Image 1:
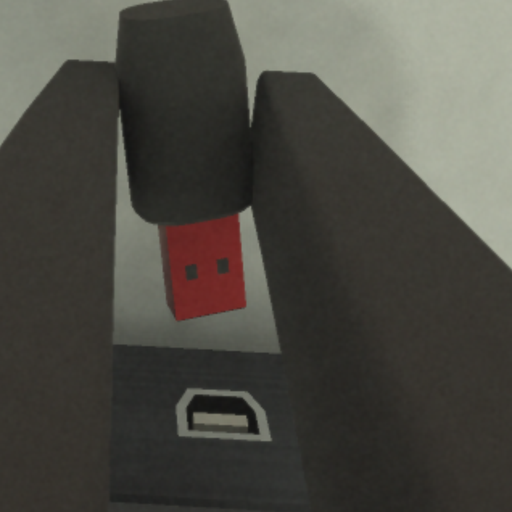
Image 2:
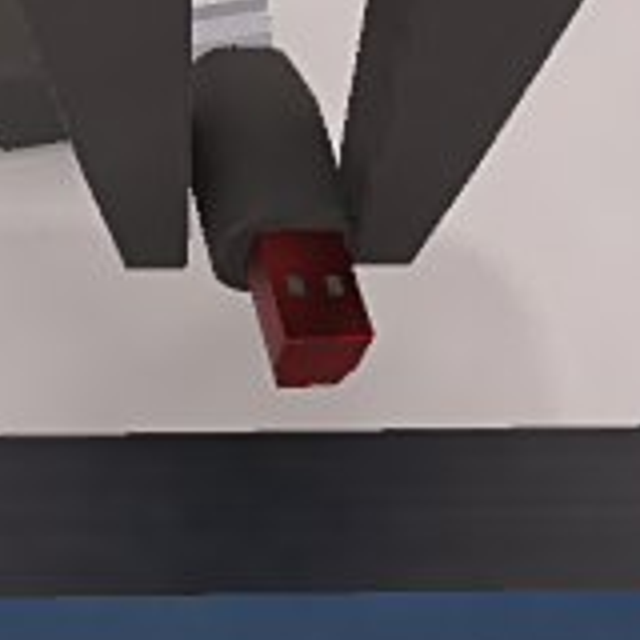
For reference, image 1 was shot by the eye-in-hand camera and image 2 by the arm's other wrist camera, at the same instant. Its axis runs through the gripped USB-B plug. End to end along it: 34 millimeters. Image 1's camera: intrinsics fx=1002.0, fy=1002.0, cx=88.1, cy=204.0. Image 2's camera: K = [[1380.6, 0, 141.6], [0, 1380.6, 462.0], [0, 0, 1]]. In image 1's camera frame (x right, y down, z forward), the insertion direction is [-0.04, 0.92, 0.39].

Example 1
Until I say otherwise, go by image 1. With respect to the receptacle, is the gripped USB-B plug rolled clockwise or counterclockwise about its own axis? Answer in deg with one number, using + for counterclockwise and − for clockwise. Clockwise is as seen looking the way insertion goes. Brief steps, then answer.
Across its tip, its midline runs from (168, 308) to (236, 294)
Matched to the receptacle, that would run from (167, 305) to (237, 298)
So it's rolled about 12° counterclockwise
Answer: 12
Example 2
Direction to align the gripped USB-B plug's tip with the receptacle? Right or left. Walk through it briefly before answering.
Tip at (202, 301), receptacle at (221, 413)
Gap along the axis ≈ 15.1 mm
Pushed straight in, it lands at (191, 413)
Its miss has a component of 29.7 px left
Scale that way ≈ 8.46 px/mm
Offset = 29.7 / 8.46 = 3.5 mm
Answer: Right
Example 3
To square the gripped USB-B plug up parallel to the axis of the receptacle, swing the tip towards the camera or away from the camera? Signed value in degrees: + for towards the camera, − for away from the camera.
0
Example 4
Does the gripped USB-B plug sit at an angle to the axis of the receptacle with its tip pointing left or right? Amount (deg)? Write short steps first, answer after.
Tip at (202, 301)
30 mm back along its center line: (176, 41)
If it were straight, that would be at (228, 41)
The difference has a component of 52.0 px left
At about 9.82 px/mm, that's 52.0 / 9.82 = 5.3 mm
Its rear end leans asin(5.3 / 30) = 10° that way, so its tip points right
Answer: 10° right
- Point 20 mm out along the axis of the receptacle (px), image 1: (238, 263)
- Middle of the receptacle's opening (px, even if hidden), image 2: (375, 524)
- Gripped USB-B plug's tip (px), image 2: (319, 364)
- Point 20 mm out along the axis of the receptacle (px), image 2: (356, 317)
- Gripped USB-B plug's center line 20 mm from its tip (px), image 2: (267, 187)
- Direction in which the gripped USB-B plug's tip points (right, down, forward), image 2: [0.18, 0.86, -0.49]
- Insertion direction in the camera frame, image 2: [0.00, 0.88, -0.47]
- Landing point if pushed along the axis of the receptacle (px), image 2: (331, 523)
